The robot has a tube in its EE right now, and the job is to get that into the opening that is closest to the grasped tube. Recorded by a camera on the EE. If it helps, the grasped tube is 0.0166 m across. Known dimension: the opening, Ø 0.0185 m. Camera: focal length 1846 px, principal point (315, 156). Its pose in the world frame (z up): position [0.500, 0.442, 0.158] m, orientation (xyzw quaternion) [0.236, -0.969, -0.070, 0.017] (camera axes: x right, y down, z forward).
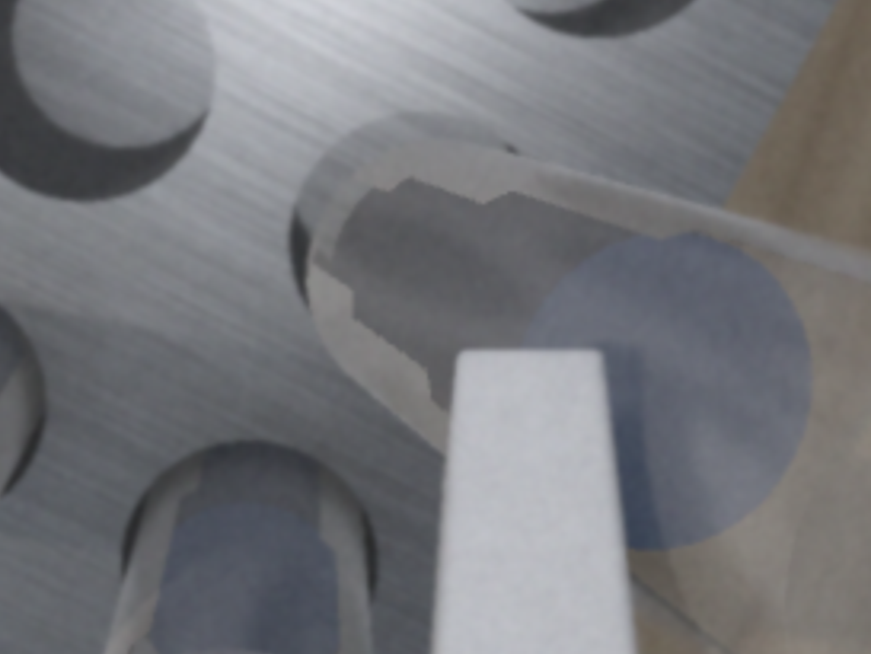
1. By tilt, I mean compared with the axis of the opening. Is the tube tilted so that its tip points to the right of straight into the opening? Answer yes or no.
no
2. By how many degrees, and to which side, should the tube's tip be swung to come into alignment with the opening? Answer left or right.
13 degrees, right
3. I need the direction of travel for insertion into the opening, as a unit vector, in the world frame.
[0.00, 0.00, -1.00]
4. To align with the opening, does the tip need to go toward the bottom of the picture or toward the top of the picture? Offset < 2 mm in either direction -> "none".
none
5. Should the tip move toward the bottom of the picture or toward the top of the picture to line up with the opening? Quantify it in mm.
1.0 mm down
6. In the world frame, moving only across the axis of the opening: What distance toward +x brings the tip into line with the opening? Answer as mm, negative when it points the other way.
-0.5
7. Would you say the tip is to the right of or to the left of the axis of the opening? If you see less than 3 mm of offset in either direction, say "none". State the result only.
none
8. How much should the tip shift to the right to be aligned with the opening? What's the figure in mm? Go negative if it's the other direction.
0.0
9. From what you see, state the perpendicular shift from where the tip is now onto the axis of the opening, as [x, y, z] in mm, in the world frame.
[-0.5, 0.9, 0.0]
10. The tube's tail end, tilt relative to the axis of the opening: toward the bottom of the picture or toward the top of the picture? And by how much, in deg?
3 deg up
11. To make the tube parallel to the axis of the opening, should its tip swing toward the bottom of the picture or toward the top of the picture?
Up
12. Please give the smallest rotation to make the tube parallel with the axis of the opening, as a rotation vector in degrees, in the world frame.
[-9, 10, 0]
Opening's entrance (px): (421, 242)
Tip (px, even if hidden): (433, 271)
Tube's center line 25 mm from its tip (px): (582, 349)
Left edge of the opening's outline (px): (289, 242)
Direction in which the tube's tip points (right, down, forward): [-0.23, -0.09, 0.97]
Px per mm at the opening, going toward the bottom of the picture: 14.1
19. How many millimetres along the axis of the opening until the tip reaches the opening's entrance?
Hard to tell from nearly end-on: roughly 12 to 26 mm. A side view would settle it.
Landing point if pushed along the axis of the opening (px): (420, 228)
